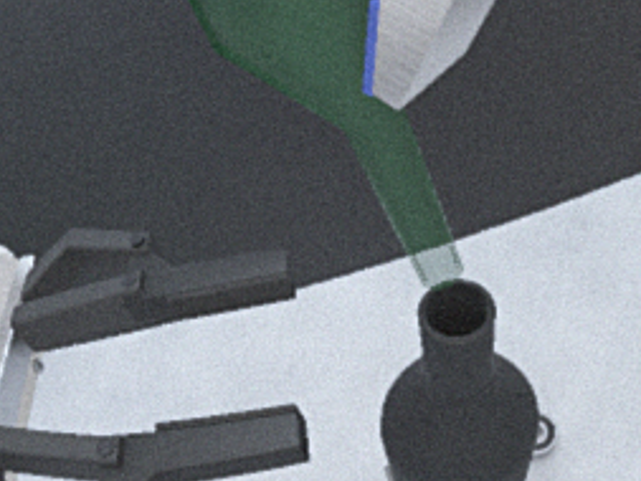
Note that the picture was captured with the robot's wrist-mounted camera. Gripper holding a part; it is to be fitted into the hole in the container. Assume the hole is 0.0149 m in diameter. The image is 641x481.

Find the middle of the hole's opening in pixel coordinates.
(456, 309)
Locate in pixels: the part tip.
(442, 274)
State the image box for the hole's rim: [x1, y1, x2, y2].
[424, 283, 488, 337]
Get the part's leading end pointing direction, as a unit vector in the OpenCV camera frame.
[0.41, 0.84, 0.35]
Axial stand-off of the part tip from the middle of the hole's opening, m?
0.0183 m
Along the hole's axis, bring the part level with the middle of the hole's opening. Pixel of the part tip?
(445, 321)
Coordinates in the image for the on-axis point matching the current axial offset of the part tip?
(454, 261)
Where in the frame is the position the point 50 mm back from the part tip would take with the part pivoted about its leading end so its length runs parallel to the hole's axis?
(422, 71)
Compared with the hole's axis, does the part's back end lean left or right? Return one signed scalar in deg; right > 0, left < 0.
-15
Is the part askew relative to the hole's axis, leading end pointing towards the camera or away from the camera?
Towards
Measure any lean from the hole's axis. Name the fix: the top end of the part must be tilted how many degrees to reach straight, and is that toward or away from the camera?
13 degrees toward the camera
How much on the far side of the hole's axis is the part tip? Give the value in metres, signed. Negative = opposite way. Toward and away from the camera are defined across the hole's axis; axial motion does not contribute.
-0.0031
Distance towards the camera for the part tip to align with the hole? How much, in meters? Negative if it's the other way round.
-0.0031
